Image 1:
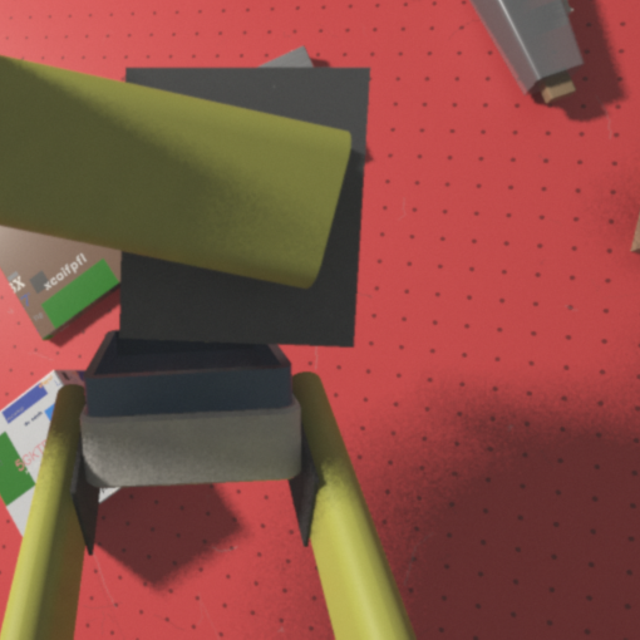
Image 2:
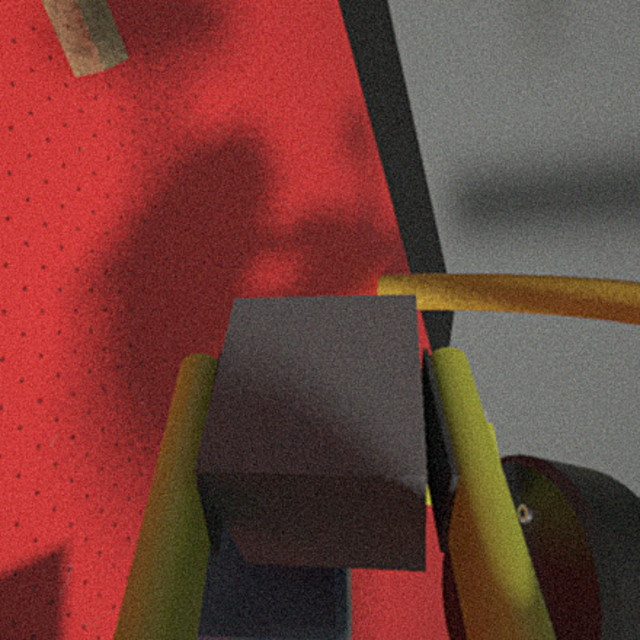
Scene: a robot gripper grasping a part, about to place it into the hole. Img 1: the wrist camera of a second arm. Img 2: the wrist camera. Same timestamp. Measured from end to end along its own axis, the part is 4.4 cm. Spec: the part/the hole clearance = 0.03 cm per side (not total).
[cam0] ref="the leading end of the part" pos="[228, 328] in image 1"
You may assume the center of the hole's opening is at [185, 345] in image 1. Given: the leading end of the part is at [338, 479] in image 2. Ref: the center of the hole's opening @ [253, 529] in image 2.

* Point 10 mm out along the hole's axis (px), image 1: [182, 305]
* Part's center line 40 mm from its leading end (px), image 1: [236, 125]
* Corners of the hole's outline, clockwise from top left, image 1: [115, 331], [253, 323], [281, 364], [93, 375]
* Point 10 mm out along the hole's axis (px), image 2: [249, 516]
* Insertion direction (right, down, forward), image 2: [0.04, 0.65, 0.76]
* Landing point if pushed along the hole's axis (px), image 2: [338, 492]
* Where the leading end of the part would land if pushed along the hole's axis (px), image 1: [230, 368]
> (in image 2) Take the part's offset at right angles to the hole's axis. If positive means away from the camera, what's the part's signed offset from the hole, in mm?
+4.8 mm
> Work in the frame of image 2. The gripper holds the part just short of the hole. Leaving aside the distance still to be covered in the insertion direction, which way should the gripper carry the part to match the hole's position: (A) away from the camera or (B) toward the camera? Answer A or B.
B
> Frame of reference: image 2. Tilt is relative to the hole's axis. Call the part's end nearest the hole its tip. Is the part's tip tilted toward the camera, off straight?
Yes.
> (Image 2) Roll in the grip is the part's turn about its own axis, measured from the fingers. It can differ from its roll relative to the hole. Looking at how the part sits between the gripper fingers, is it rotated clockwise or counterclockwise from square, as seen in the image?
Clockwise
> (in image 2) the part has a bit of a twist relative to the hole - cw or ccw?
cw
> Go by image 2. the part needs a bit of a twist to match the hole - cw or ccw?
ccw
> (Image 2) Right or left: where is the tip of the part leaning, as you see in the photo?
right
